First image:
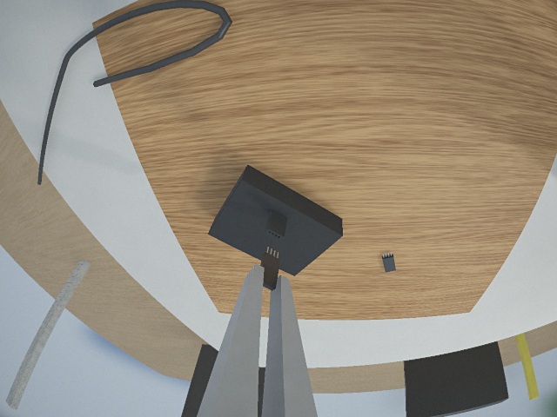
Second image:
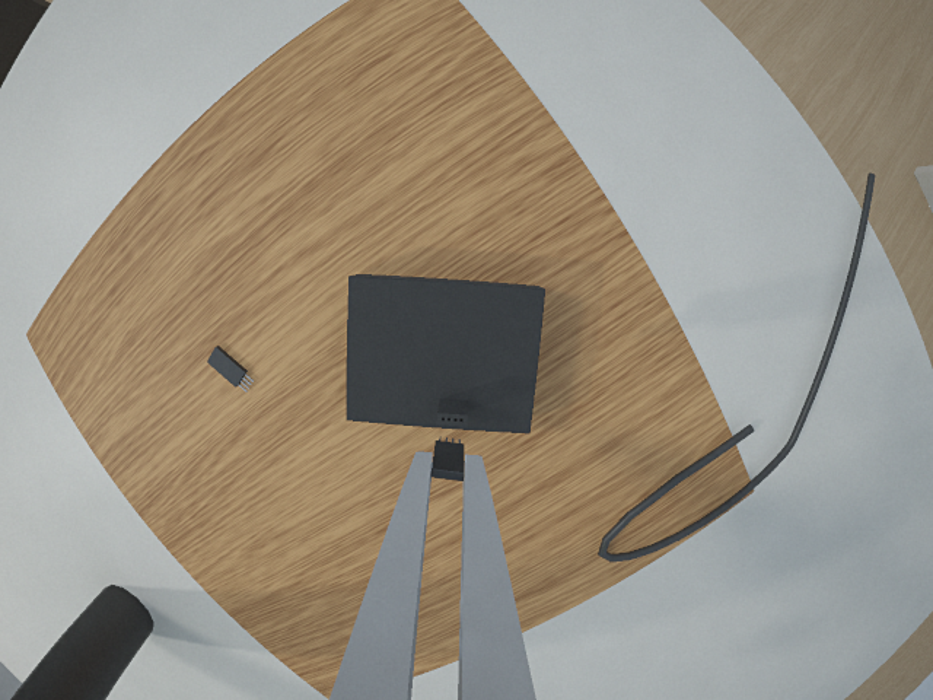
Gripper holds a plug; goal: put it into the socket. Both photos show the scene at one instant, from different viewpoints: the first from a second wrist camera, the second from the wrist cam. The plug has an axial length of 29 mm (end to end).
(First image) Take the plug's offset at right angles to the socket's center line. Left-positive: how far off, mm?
-1 mm
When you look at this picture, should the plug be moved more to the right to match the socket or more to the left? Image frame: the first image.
left
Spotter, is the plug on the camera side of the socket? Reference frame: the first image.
Yes
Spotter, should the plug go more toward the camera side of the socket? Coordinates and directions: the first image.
No
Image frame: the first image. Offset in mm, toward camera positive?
2 mm
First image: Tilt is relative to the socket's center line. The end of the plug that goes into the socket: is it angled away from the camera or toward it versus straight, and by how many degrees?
Away from the camera, 3°
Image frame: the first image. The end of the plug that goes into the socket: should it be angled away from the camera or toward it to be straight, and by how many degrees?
Toward the camera, 3°
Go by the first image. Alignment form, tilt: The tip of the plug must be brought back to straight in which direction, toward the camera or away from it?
The tip must be brought back 3° toward the camera.
